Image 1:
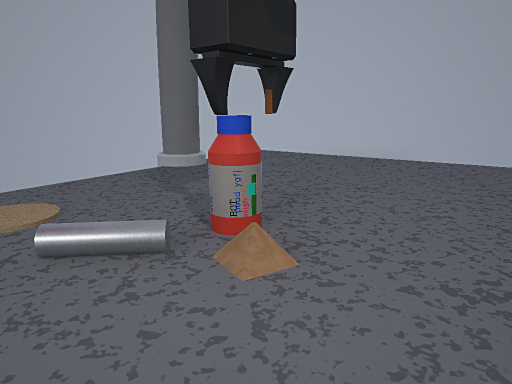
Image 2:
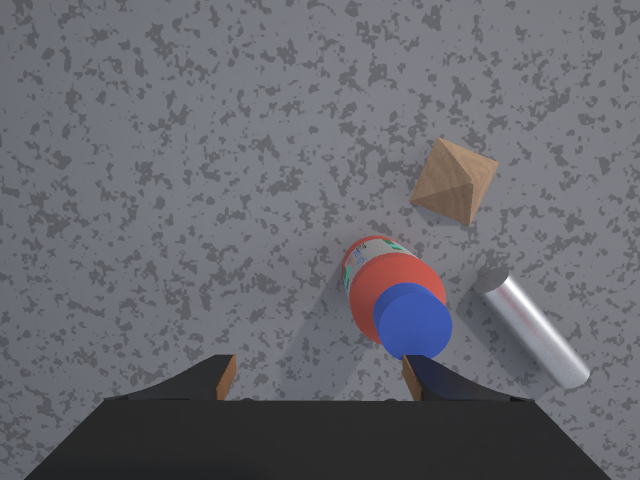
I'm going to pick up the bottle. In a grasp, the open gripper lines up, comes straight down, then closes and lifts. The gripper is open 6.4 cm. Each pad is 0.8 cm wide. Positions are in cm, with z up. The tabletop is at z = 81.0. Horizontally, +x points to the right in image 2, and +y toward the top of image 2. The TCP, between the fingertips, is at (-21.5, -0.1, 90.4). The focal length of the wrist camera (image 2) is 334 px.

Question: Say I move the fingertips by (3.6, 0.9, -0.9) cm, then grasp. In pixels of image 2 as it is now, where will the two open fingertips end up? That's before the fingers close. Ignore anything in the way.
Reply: (329, 331) and (487, 332)

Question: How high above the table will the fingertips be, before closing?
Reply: 8.5 cm

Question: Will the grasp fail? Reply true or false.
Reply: false
